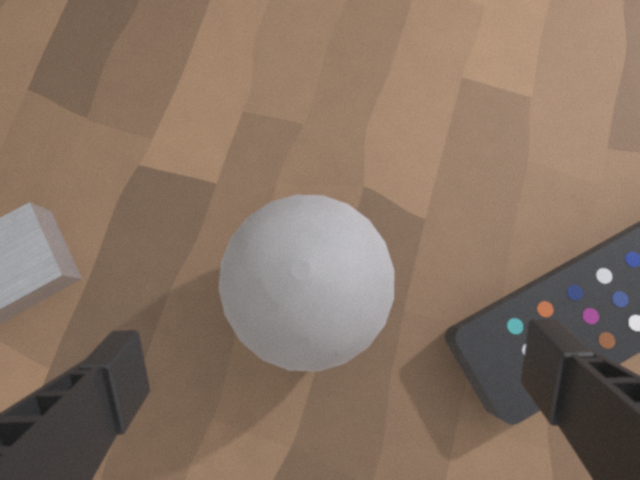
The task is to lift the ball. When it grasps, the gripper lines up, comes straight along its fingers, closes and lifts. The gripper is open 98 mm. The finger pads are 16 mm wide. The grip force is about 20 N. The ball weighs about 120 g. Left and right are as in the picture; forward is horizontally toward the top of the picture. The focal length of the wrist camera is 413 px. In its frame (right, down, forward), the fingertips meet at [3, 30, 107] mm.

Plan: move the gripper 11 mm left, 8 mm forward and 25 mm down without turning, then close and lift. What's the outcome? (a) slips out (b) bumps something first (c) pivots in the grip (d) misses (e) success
d

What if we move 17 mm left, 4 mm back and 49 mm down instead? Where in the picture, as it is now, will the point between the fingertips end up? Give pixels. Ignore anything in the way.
[287, 357]

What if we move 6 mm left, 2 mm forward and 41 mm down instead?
[314, 341]
